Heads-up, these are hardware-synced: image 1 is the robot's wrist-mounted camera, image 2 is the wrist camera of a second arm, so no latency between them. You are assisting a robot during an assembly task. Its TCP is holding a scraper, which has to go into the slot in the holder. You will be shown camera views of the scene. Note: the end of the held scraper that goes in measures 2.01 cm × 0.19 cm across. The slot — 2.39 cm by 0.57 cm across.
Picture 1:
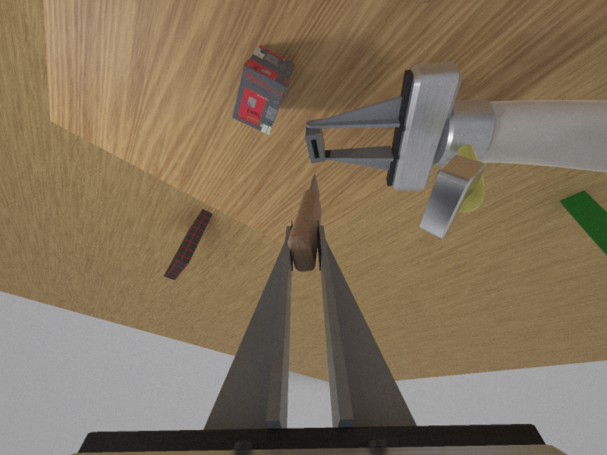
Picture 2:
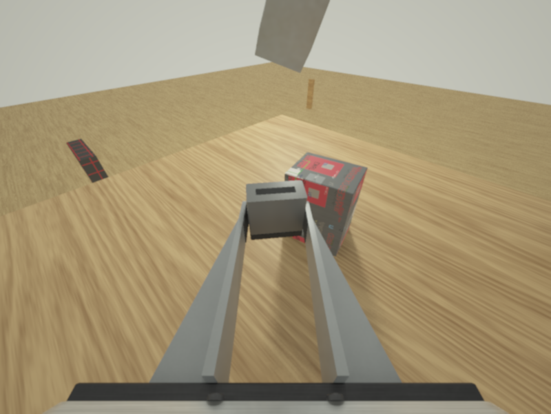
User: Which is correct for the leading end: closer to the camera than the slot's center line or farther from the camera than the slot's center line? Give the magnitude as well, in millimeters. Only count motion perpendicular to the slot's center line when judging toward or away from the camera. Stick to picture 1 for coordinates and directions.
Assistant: closer, 1 mm
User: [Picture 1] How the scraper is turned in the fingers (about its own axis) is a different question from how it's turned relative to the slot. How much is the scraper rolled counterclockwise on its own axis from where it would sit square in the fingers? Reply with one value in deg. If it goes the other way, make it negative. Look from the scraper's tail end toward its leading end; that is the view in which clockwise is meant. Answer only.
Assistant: +12.1
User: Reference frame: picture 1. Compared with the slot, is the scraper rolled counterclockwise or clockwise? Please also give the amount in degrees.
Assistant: counterclockwise, 2.0°
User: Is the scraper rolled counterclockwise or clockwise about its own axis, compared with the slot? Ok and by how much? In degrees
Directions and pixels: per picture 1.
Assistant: counterclockwise, 2.0°
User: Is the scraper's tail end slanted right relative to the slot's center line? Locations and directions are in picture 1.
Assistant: no
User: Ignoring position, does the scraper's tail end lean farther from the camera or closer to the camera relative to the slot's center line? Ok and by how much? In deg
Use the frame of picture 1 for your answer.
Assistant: closer, 19.1°
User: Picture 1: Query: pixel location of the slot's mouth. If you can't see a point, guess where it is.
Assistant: x=315, y=149
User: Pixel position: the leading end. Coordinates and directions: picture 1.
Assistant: x=317, y=183
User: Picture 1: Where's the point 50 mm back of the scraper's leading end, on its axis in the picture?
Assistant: x=312, y=203
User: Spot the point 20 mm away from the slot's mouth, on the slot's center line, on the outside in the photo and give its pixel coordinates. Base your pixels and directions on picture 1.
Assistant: x=315, y=158
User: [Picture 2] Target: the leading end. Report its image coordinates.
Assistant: x=278, y=64
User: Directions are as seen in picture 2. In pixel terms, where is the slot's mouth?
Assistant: x=275, y=190
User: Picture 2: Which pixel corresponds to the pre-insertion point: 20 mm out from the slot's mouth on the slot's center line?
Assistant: x=276, y=161
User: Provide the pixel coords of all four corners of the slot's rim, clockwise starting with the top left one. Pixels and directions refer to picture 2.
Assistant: x=255, y=188, x=294, y=186, x=296, y=192, x=255, y=195
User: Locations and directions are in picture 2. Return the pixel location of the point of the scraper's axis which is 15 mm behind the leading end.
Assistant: x=293, y=15
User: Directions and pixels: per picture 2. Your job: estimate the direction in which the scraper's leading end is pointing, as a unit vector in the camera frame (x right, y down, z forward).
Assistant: [-0.34, 0.70, 0.63]
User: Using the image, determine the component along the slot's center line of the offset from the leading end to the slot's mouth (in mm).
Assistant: 65 mm
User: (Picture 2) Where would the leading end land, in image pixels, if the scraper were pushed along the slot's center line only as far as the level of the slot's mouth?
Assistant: x=276, y=193
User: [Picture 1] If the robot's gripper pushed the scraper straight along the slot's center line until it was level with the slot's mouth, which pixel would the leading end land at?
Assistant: x=317, y=148
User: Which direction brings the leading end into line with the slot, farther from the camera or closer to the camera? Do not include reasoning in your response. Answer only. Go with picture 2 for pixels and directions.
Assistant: farther
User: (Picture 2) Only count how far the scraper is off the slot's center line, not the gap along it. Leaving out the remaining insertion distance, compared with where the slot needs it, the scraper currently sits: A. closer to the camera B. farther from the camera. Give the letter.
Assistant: A
